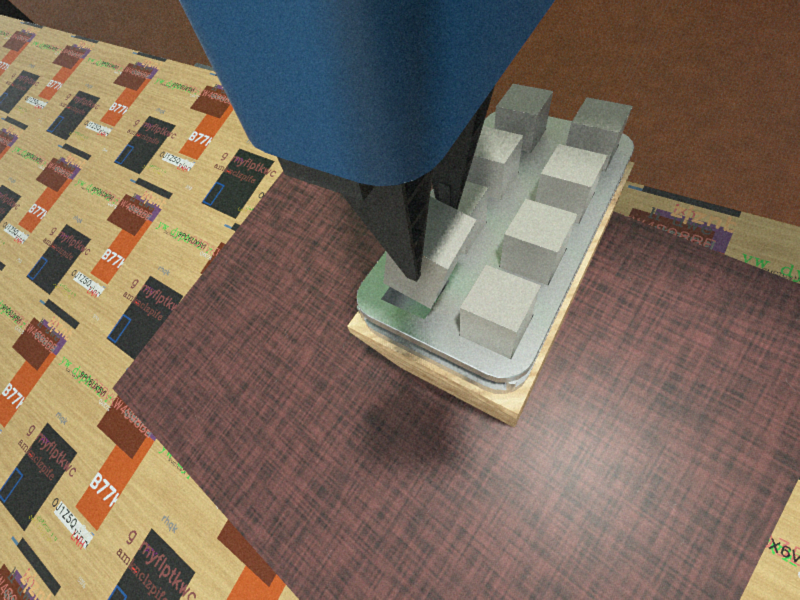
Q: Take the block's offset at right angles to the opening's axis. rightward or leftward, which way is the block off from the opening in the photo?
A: rightward
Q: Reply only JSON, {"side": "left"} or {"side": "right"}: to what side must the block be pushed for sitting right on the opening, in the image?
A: {"side": "left"}
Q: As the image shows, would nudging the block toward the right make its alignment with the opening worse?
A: Yes
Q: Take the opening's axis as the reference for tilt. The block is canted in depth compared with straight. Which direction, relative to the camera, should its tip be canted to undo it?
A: Toward the camera
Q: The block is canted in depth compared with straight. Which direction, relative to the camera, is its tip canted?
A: Away from the camera
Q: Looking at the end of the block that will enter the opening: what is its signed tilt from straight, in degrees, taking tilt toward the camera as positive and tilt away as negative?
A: -12°
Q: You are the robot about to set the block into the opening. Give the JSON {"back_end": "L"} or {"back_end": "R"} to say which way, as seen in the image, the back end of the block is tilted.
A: {"back_end": "R"}
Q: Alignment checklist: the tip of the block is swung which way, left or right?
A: left
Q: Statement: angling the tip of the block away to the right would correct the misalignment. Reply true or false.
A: true
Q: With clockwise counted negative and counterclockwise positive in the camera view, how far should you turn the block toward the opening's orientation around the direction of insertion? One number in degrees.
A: -2°
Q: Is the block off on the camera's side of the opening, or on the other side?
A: the camera's side
